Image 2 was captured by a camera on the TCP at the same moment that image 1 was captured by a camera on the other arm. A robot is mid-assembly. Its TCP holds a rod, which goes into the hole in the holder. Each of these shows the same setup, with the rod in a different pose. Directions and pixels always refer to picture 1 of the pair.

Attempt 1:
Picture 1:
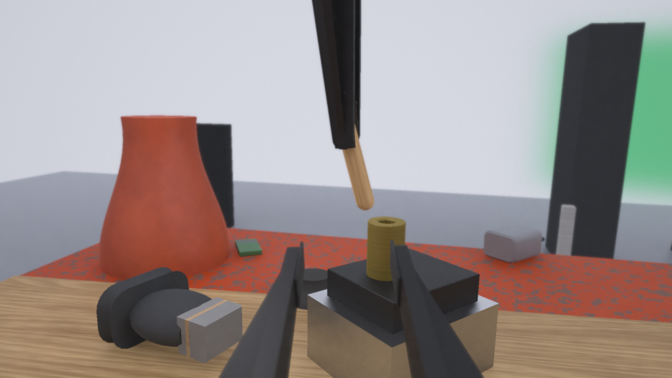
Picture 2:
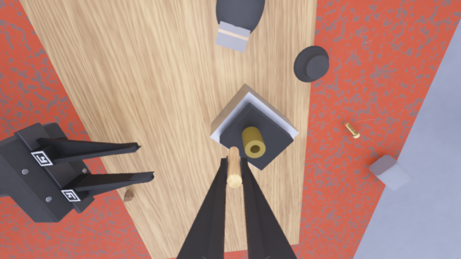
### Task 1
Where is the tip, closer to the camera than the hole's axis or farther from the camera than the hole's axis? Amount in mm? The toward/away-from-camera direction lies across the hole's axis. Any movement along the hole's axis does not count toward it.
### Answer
20.2 mm closer
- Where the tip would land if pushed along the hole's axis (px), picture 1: (366, 230)

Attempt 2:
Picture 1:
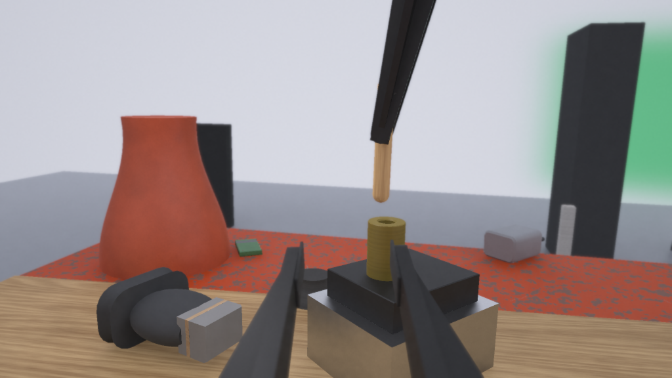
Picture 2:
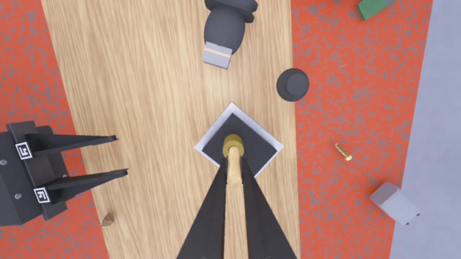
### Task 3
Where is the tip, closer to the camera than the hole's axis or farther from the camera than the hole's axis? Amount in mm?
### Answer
0.9 mm farther
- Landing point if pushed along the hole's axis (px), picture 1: (379, 220)
